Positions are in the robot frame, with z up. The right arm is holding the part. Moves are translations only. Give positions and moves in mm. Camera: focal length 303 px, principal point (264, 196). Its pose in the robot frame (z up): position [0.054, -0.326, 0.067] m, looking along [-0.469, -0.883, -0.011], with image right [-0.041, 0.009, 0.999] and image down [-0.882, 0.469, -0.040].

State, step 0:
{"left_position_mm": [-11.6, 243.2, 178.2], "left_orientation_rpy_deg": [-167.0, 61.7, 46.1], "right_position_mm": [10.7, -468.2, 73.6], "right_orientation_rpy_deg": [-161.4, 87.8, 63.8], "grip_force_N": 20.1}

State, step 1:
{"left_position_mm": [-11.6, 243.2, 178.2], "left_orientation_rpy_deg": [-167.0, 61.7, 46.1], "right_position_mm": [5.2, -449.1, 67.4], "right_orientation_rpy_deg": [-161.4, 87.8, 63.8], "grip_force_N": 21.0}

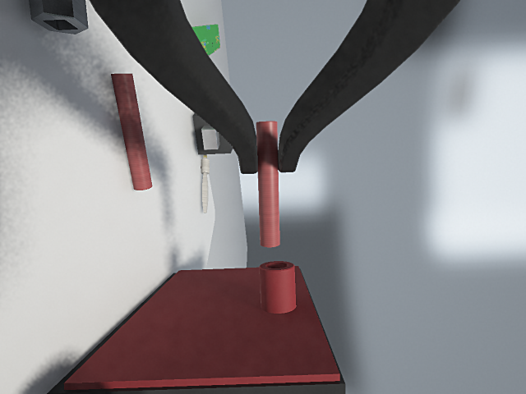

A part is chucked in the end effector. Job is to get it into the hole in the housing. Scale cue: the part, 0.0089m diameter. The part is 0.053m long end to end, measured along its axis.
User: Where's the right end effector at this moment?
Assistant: [5.2, -449.1, 67.4]
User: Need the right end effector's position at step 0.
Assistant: [10.7, -468.2, 73.6]
